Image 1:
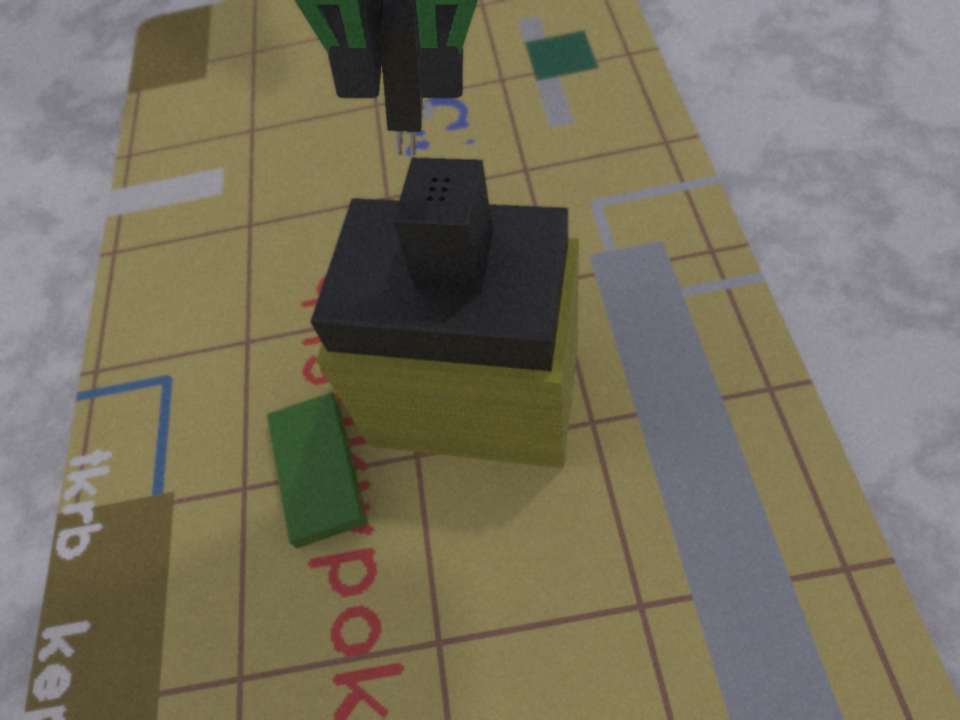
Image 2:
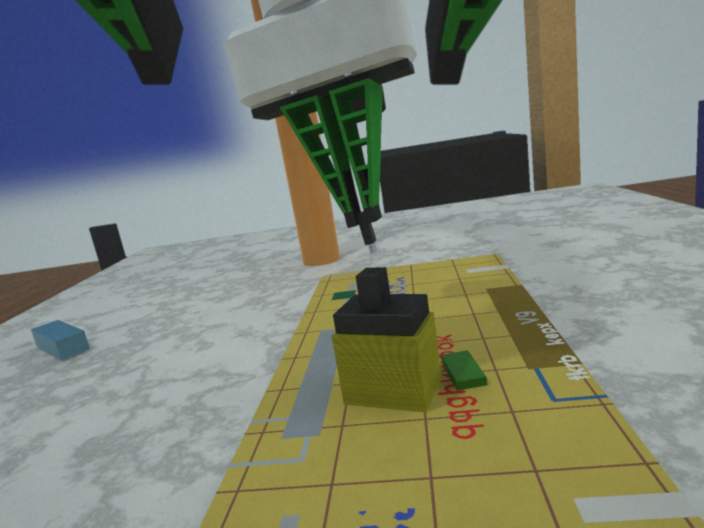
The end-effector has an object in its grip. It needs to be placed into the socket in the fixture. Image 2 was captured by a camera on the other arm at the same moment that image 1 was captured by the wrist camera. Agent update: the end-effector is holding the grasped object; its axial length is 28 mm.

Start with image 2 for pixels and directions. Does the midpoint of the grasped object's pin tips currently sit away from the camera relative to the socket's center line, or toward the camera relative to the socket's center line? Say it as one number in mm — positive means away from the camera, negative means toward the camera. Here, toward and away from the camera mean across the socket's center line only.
-1.1

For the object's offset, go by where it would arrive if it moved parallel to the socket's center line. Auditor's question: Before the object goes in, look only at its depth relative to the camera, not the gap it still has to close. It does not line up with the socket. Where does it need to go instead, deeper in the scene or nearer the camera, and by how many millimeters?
Deeper in the scene, 1.1 mm

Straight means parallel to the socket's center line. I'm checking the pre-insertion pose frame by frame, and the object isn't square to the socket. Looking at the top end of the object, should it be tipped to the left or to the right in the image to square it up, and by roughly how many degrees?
To the right, about 9°

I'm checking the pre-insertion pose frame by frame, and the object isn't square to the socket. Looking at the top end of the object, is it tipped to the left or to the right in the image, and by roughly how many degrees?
To the left, about 9°

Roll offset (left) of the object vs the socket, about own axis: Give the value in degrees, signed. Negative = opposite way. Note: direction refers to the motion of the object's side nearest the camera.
-9

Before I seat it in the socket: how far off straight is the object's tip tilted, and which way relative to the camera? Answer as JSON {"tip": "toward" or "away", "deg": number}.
{"tip": "toward", "deg": 5}

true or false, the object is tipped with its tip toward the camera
true

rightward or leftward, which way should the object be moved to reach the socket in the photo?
leftward

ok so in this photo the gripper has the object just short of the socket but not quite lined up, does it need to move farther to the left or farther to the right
farther to the left
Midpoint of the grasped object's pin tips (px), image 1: (407, 143)
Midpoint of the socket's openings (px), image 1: (438, 188)
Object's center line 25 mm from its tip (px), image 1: (400, 27)
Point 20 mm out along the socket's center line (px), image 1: (420, 109)
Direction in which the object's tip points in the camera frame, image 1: [-0.04, 0.47, 0.88]
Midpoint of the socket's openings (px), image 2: (371, 271)
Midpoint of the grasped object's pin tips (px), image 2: (374, 253)
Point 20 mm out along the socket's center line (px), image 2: (366, 242)
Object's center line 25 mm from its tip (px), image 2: (362, 216)
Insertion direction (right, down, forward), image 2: [0.15, 0.95, 0.26]
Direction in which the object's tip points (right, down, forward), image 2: [0.30, 0.94, 0.18]
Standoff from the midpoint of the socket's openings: 12.3 mm
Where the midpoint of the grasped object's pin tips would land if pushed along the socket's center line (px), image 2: (376, 270)
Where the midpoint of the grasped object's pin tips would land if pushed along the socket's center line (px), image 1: (419, 189)

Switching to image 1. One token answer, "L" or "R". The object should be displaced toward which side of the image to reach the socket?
R

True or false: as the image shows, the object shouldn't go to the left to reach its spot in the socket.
True
